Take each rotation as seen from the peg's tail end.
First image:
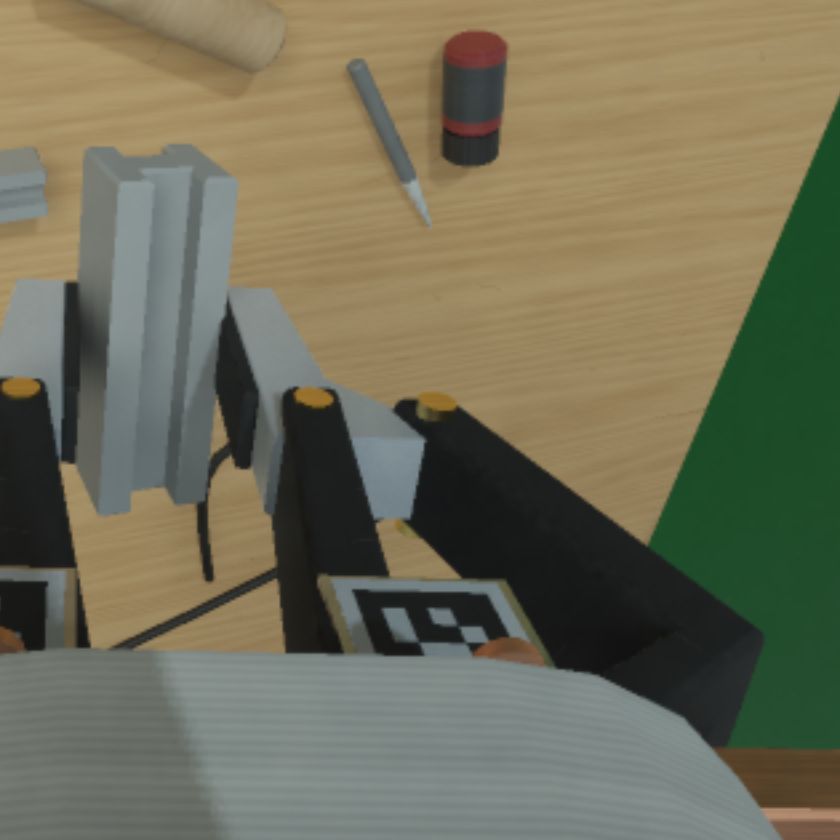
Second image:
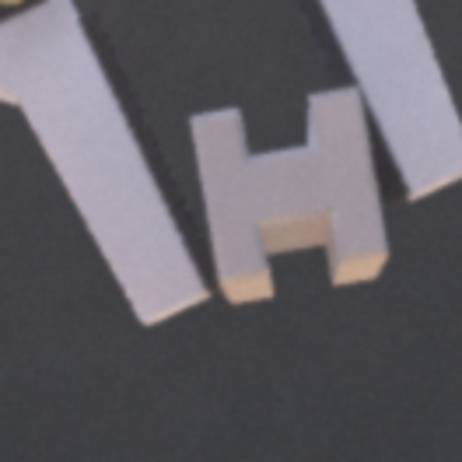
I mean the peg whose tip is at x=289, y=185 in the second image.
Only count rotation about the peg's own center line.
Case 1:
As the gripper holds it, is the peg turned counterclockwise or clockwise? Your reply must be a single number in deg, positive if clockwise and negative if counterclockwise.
-15
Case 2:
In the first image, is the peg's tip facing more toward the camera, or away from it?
away
